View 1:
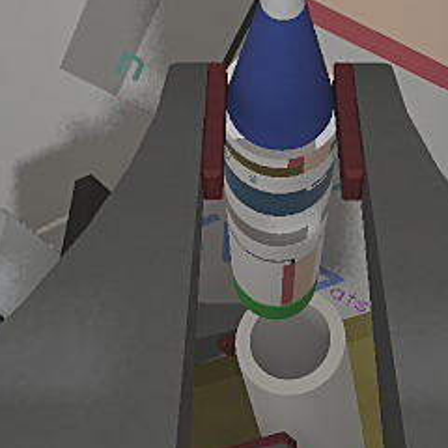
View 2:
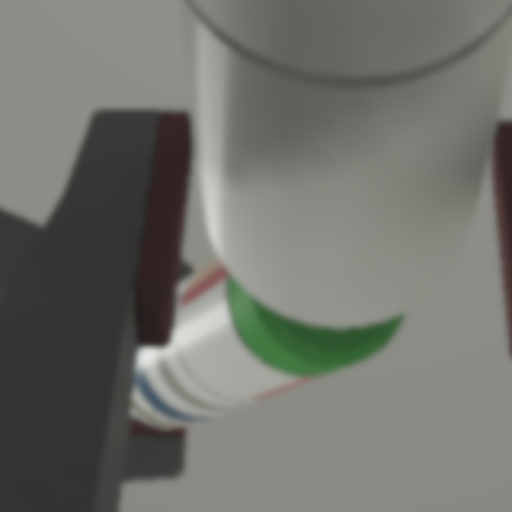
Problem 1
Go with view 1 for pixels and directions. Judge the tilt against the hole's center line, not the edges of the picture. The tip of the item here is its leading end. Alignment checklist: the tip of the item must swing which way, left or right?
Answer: right
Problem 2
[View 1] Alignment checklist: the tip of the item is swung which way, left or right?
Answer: left
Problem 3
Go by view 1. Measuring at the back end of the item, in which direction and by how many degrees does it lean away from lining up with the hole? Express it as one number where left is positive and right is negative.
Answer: -4°
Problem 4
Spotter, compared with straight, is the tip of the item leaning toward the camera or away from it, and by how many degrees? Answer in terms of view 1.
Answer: Away from the camera, 18°
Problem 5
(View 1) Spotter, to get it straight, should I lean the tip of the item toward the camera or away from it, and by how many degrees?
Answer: Toward the camera, 18°
